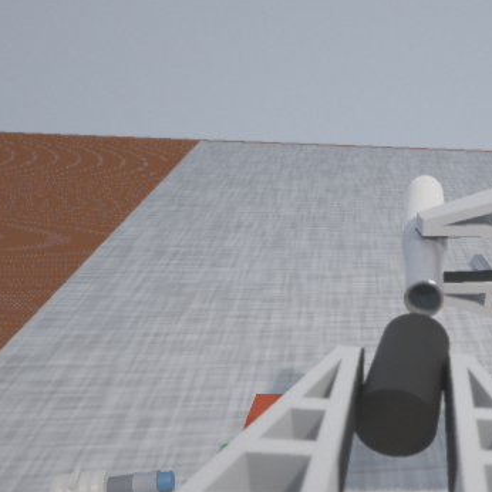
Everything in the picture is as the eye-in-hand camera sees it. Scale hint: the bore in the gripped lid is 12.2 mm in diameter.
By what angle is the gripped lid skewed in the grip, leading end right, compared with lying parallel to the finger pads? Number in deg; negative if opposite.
6
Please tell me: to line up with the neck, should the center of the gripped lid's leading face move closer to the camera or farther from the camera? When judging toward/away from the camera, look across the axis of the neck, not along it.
closer
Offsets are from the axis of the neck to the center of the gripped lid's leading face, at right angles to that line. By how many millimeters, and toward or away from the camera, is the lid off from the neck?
2.9 mm away from the camera.
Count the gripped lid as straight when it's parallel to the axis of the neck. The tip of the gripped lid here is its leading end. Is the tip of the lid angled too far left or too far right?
Too far right
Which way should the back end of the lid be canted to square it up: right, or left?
It should be canted right.
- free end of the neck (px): (424, 299)
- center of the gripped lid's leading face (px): (416, 343)
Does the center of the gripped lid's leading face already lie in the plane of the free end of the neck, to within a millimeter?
no
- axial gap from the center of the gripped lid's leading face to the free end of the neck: 18.9 mm
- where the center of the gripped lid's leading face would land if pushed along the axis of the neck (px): (417, 309)
